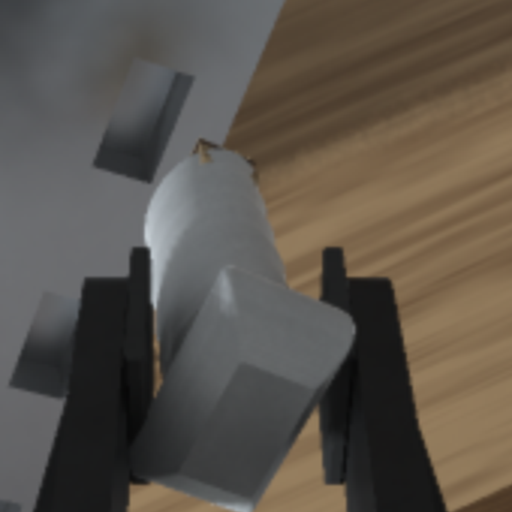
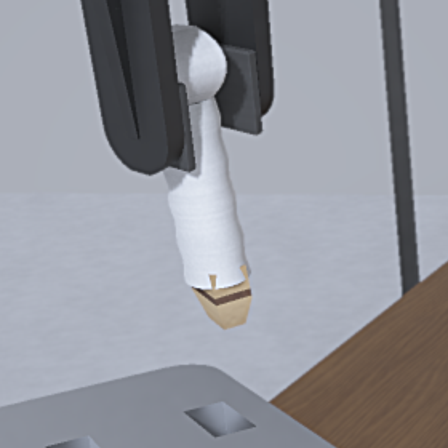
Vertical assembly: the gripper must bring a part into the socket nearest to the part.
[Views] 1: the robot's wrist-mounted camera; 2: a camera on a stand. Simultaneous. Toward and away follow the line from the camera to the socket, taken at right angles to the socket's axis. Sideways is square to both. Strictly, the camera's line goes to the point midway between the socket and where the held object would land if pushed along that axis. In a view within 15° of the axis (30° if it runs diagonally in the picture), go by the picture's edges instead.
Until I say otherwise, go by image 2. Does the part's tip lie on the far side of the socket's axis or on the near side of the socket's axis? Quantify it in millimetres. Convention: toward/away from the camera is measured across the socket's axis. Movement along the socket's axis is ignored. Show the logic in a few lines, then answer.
Image 2: tip at (226,320), socket at (219,418)
Image 1: tip at (195,184), socket at (143,122)
Let g be the gap along the axis, d the offset away from image 2's camera, and s the offset to the right in image 2
s ≈ 4.1 mm
In image 2 it looks 20.9 mm out along the axis: 0.93 g + 0.37 d = 20.9
In image 1 it looks 3.6 mm across the axis (right is positive): 0.89 d + 0.46 s = 3.6
Solving: g = 21.7 mm, d = 1.9 mm
Answer: 1.9 mm to the far side
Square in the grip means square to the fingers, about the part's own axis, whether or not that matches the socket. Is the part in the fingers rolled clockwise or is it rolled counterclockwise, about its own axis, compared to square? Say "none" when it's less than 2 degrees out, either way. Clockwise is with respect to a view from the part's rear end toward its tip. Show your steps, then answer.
Across its tip, its midline runs from (216,323) to (237,317)
Square in the fingers, that would run from (219,324) to (234,316)
So it's rolled about 26° clockwise
Answer: Clockwise
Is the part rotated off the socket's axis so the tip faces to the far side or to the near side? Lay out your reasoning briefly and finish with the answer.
Tip at (226,320)
30 mm back along its center line: (200,190)
If it were straight, that would be at (212,186)
The difference has a component of 1.3 px to the near side
At about 0.86 px/mm, that's 1.3 / 0.86 = 1.5 mm
Its rear end leans asin(1.5 / 30) = 3° that way, so its tip points to the far side
Answer: Far side
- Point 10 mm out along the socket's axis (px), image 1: (152,146)
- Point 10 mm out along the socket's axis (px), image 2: (214,376)
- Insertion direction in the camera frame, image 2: [0.11, 0.97, 0.20]
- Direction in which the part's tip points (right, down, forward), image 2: [0.19, 0.95, 0.24]
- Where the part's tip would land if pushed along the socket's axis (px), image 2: (237,413)
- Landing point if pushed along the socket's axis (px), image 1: (171,128)
